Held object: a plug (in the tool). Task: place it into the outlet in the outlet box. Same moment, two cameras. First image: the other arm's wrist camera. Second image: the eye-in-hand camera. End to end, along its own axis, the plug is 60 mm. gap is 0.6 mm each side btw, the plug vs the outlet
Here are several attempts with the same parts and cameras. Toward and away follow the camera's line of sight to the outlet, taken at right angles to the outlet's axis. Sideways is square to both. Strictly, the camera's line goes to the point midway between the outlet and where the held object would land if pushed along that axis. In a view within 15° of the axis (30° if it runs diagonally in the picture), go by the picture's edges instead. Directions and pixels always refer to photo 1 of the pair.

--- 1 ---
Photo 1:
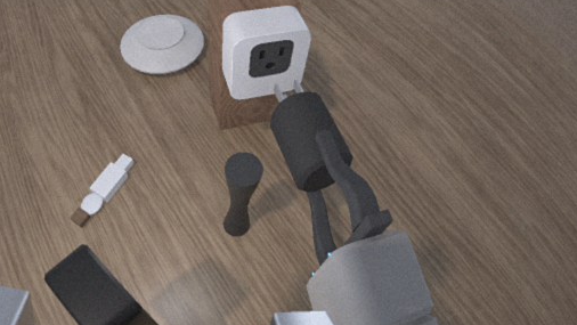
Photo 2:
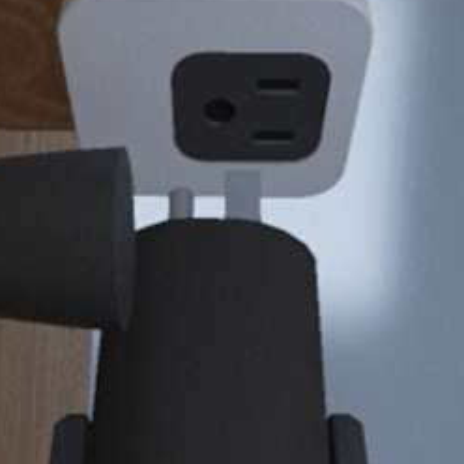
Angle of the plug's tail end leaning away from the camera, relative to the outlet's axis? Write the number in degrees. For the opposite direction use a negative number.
2
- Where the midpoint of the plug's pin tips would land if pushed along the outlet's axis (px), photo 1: (273, 66)
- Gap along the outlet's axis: 19.6 mm

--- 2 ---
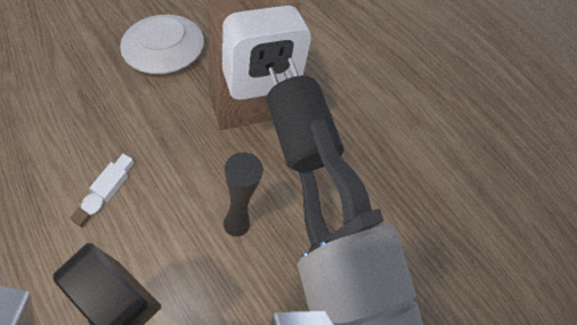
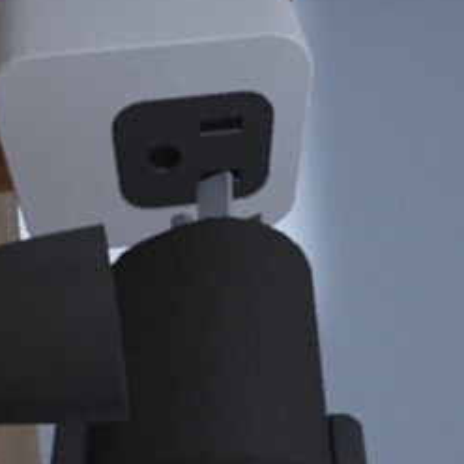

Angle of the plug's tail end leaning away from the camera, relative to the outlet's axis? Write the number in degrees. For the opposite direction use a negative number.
8
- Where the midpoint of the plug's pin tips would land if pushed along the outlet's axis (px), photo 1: (278, 56)
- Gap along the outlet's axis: 9.8 mm

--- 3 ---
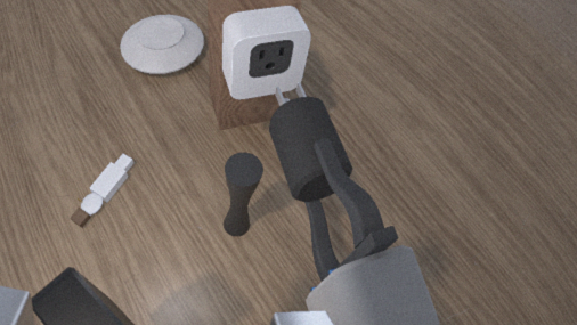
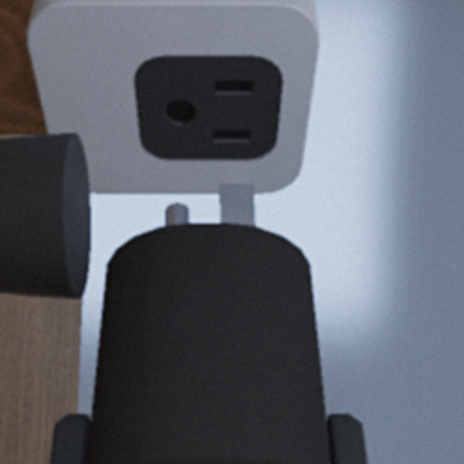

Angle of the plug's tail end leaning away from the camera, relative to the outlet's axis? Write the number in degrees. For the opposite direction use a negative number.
0
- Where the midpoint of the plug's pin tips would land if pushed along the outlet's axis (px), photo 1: (271, 59)
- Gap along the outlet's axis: 27.6 mm

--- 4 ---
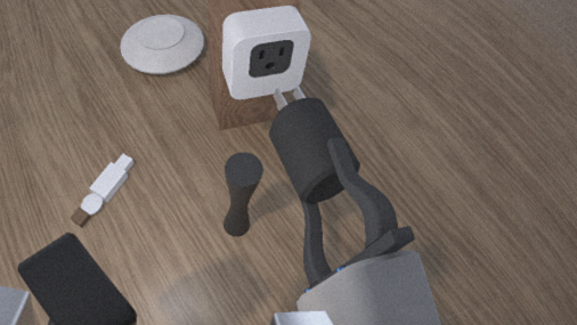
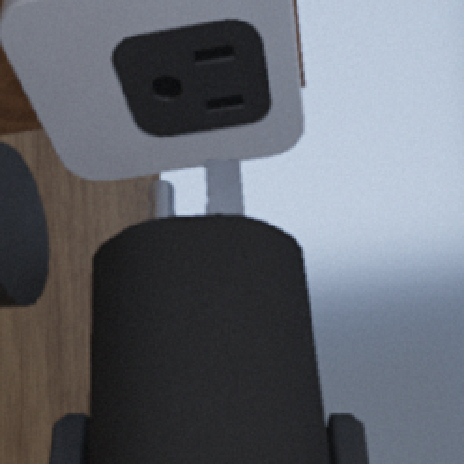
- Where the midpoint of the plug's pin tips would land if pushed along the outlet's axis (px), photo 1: (267, 59)
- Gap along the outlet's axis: 29.5 mm

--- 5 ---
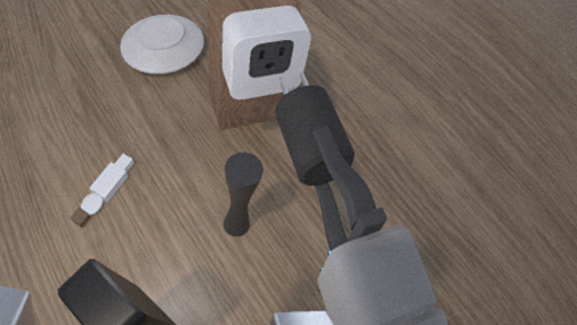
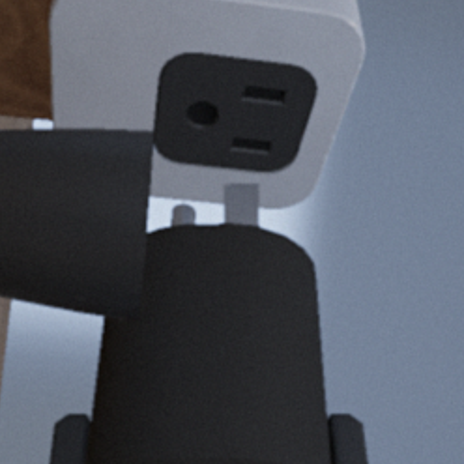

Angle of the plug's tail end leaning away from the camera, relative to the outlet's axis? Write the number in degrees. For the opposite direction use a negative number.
1
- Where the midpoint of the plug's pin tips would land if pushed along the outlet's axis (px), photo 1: (281, 60)
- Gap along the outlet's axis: 18.3 mm
